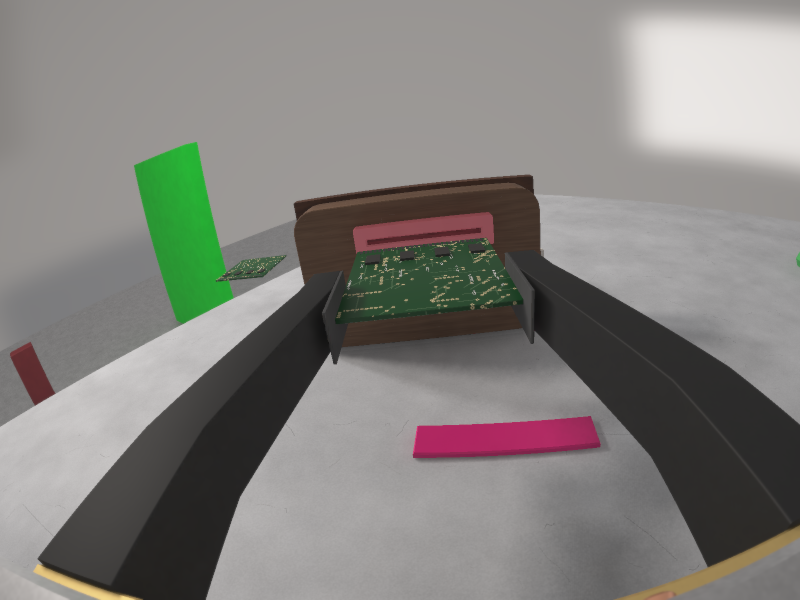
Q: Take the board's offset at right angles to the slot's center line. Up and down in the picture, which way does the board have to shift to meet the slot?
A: Down
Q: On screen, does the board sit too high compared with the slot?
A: Yes
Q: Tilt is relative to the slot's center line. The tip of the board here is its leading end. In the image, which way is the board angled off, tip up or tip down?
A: Tip up
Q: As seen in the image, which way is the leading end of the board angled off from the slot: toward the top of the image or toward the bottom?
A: top
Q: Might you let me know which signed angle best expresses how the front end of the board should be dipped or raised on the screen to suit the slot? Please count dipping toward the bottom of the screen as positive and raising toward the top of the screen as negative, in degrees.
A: +2°
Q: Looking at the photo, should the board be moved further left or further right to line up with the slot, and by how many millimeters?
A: Further right, 2.0 mm
